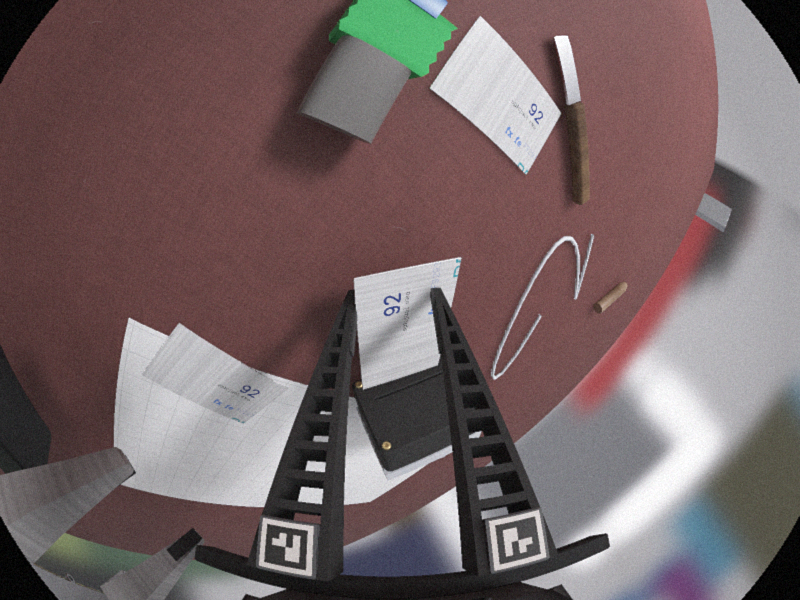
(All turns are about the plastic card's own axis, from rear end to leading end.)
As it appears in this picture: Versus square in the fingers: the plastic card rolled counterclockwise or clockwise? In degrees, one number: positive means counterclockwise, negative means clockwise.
22
